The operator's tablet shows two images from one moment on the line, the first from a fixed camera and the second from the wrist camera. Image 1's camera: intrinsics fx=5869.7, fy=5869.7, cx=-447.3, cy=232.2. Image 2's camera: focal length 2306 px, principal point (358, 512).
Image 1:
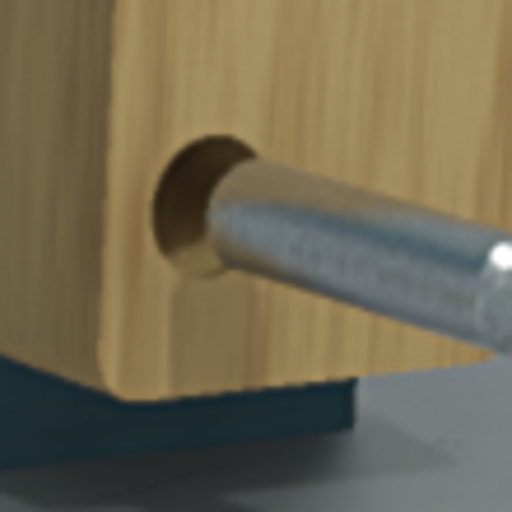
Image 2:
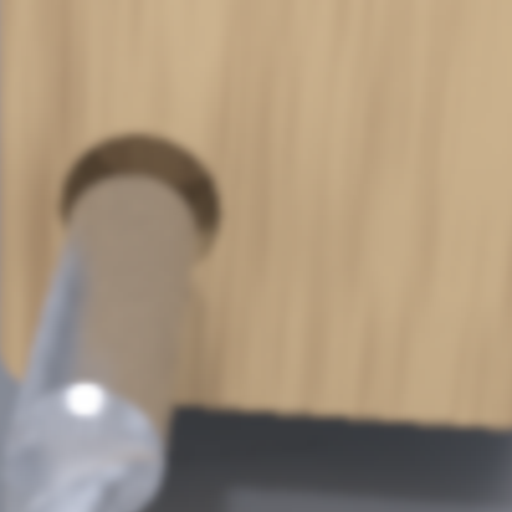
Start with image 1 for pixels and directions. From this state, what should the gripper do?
It's lined up and straight, so push it straight in.
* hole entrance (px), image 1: (210, 206)
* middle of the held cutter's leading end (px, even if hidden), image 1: (246, 212)
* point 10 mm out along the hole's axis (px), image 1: (269, 224)
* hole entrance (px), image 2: (140, 210)
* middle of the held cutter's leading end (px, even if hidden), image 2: (133, 231)
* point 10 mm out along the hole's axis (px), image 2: (131, 252)
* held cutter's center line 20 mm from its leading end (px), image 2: (113, 324)
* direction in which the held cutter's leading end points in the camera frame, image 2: [0.00, -0.49, 0.87]
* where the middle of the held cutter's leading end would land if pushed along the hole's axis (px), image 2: (139, 205)
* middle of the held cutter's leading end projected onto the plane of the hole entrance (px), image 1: (209, 201)
